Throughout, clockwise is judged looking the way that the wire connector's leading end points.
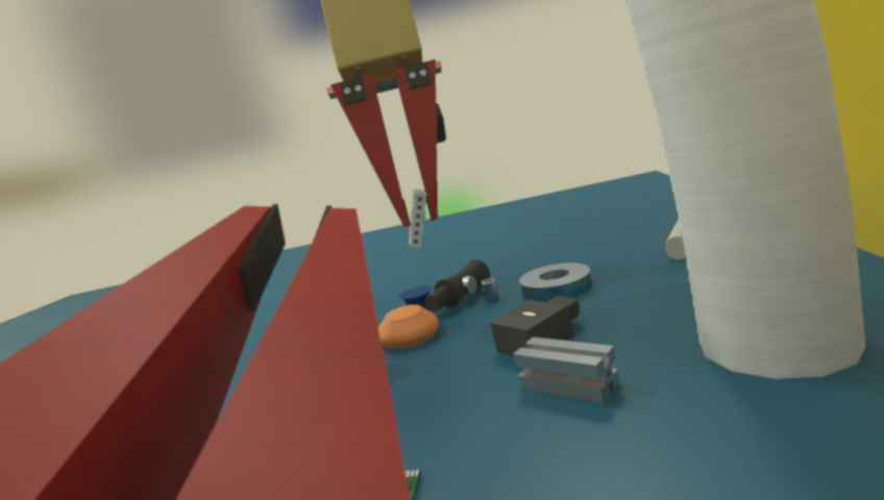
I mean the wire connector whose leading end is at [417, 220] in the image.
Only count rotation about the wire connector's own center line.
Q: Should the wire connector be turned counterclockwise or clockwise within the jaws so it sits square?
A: Clockwise
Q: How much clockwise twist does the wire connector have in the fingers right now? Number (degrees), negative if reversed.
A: -20
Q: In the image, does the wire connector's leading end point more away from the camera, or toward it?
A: Toward
